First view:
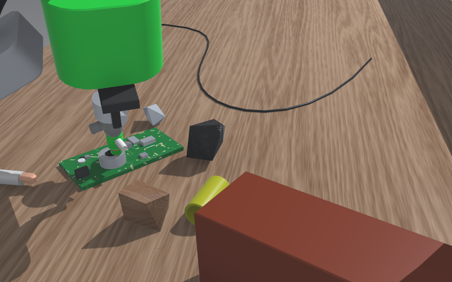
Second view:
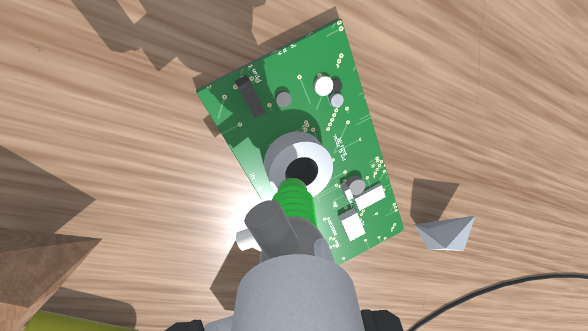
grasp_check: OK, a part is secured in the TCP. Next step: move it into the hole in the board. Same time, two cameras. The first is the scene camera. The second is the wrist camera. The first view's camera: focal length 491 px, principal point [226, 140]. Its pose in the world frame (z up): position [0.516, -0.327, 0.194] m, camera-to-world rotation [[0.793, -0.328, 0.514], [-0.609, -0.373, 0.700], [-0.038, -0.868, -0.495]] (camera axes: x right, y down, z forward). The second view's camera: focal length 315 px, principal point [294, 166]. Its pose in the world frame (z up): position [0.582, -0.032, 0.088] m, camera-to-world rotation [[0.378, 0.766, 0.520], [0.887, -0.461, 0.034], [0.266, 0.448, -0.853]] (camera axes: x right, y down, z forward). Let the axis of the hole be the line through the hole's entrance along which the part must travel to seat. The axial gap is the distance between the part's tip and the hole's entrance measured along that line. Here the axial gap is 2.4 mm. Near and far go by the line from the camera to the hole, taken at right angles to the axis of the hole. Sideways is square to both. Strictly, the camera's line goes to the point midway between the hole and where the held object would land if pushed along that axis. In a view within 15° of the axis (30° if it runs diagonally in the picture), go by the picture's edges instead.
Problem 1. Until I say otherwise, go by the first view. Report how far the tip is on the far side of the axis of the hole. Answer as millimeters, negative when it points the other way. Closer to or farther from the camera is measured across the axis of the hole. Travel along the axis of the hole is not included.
-3.7

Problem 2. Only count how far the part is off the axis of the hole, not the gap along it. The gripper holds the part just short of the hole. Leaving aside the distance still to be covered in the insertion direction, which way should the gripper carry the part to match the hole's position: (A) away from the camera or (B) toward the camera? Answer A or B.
A

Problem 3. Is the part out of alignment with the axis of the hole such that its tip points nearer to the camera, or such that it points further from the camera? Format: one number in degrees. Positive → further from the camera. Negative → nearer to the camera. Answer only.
14

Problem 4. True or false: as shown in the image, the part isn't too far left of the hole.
True
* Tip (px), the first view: [116, 151]
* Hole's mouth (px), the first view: [111, 152]
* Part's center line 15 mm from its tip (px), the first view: [114, 136]
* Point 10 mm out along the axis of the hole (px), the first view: [109, 141]
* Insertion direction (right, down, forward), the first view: [0.04, 0.87, 0.50]
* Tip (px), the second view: [292, 189]
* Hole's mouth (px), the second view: [301, 172]
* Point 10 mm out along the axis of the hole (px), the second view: [312, 190]
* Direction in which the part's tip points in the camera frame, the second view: [-0.03, -0.49, 0.87]
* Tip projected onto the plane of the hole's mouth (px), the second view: [290, 185]
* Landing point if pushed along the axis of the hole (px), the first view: [117, 154]

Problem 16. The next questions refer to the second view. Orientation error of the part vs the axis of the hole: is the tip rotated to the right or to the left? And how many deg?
13 deg right

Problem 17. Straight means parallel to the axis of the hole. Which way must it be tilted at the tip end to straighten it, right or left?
left
